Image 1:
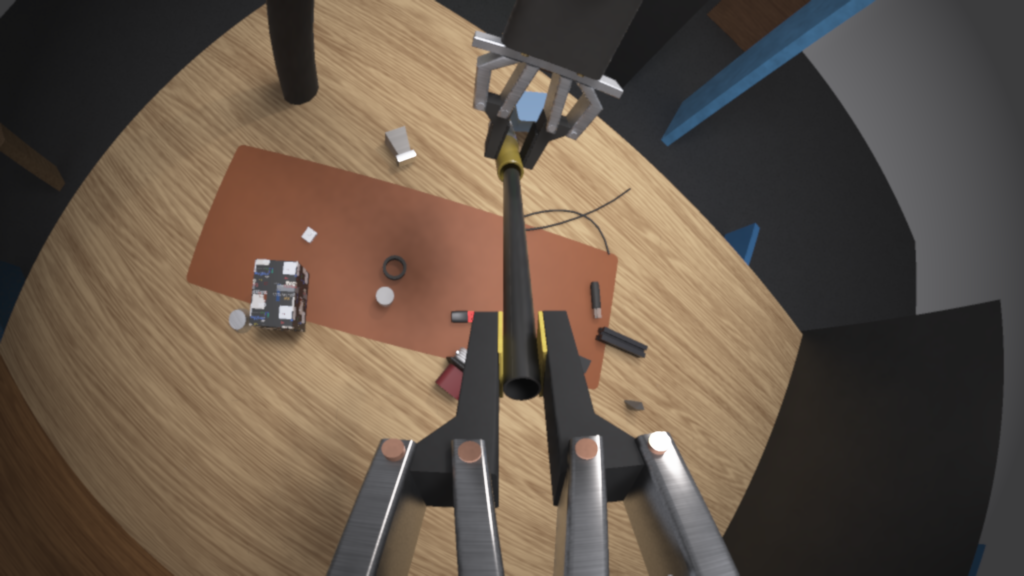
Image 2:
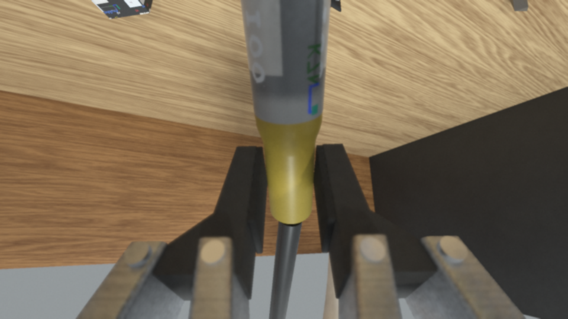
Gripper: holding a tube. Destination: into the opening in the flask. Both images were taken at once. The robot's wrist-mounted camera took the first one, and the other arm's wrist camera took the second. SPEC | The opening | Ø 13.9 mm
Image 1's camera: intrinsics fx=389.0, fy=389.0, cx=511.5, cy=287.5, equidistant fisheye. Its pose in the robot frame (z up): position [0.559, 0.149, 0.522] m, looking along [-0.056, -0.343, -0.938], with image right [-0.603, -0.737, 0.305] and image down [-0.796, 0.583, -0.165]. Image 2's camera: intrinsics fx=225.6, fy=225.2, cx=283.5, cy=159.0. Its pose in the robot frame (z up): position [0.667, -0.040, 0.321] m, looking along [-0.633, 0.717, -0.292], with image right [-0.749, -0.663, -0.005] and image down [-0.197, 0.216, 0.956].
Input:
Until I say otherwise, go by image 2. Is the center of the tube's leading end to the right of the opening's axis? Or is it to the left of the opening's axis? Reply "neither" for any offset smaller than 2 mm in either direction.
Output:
neither

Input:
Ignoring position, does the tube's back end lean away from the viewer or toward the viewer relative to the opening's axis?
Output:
Toward

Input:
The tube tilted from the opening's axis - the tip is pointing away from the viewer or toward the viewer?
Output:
Away

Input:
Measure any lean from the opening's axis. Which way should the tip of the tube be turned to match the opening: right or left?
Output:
Left

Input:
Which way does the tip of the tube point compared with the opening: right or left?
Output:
Right

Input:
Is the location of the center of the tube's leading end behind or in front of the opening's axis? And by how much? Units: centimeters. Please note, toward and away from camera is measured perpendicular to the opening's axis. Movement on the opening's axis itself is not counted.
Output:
0.0 cm
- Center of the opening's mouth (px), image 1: (510, 172)
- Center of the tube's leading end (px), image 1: (511, 176)
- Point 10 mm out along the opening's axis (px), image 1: (512, 179)
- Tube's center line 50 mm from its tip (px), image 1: (513, 208)
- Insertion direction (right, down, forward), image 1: [-0.10, -0.67, 0.73]
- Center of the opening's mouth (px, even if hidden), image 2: (290, 207)
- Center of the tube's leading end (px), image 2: (290, 217)
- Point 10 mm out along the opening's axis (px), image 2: (291, 223)
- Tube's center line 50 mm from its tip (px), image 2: (281, 286)
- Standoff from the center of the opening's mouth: 0.6 cm
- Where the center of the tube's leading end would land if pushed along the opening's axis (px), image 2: (290, 208)
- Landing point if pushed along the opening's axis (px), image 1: (510, 172)
